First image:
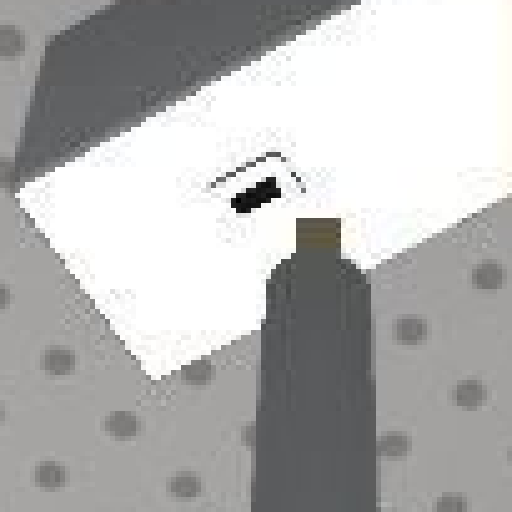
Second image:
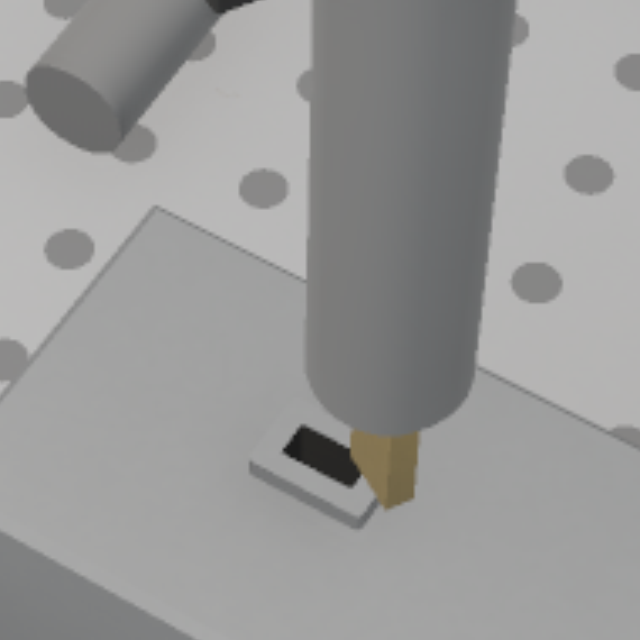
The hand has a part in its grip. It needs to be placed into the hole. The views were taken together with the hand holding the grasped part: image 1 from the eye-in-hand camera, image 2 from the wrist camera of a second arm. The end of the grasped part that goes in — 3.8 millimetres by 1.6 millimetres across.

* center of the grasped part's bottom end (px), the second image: (381, 478)

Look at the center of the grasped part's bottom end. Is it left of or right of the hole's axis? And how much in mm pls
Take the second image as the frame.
2.9 mm right

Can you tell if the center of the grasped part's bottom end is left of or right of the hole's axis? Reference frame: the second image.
right
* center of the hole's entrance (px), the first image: (255, 196)

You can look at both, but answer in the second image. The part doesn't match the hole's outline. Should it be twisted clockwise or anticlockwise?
anticlockwise

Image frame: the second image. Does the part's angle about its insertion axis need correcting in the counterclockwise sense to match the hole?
Yes.
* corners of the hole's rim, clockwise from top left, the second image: (302, 423), (372, 460), (351, 489), (280, 452)
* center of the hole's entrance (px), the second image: (326, 456)

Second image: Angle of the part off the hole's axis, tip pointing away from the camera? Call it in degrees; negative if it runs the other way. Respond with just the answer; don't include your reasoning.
-2

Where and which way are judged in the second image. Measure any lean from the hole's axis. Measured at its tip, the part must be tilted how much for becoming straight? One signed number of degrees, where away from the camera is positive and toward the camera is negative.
+2°

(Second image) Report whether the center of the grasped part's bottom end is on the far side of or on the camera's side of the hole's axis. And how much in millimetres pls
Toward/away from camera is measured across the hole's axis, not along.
4.1 mm to the camera's side

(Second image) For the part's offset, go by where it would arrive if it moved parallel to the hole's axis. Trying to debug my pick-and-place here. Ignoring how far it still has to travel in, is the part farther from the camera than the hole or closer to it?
Closer
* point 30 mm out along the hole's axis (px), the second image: (339, 76)
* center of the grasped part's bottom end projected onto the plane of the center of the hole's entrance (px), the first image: (317, 191)
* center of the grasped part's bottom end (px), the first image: (318, 224)
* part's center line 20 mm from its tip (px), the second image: (398, 222)
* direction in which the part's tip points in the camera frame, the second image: [0.03, 0.53, 0.85]
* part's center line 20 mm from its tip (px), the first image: (316, 388)
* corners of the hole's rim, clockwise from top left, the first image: (226, 198), (271, 174), (285, 193), (239, 218)
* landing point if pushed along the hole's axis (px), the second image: (378, 526)
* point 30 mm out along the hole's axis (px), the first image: (248, 452)

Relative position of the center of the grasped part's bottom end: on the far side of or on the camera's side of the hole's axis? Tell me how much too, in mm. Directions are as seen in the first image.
0.4 mm to the camera's side

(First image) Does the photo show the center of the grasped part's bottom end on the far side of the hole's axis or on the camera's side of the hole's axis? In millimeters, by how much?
0.4 mm to the camera's side
